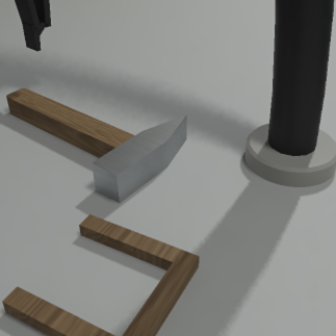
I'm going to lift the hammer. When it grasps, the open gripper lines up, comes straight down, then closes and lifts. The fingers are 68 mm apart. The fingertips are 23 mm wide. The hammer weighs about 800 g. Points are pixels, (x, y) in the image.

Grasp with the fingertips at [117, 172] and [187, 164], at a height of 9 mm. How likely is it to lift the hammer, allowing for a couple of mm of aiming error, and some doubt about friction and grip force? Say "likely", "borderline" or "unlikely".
unlikely
